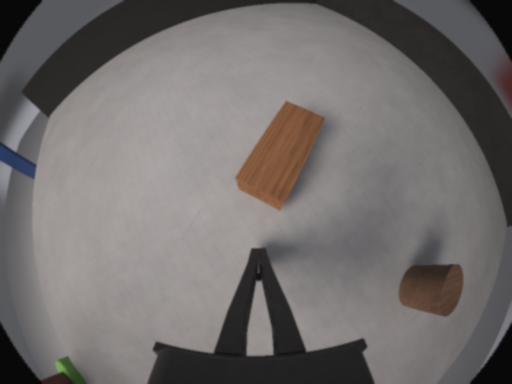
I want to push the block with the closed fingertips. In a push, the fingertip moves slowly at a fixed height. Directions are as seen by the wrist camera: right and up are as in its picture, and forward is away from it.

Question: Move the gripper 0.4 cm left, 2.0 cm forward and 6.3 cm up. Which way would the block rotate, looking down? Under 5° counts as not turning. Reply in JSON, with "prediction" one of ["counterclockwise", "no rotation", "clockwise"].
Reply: {"prediction": "clockwise"}

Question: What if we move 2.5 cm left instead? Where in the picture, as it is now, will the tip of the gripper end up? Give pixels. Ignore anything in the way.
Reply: [227, 256]
